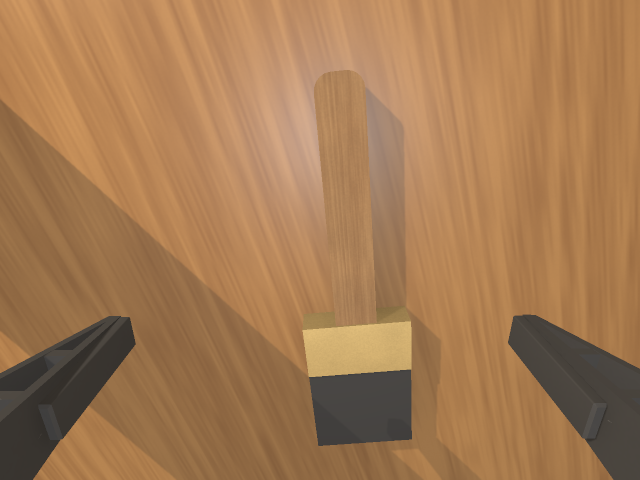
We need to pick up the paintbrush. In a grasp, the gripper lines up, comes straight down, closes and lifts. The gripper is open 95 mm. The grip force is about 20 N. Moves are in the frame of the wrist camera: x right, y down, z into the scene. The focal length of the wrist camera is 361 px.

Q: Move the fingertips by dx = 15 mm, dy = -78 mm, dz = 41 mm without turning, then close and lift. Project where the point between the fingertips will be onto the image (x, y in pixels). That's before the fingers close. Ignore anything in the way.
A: (361, 88)

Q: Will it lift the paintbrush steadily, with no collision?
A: Yes

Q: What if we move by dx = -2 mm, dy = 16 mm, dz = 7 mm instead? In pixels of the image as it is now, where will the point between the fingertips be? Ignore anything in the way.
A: (312, 382)

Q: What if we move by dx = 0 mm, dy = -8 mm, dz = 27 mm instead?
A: (321, 283)

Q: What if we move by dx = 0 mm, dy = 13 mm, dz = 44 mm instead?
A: (320, 336)

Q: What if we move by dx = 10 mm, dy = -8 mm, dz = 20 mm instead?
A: (354, 287)

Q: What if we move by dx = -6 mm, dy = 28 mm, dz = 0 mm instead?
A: (296, 439)
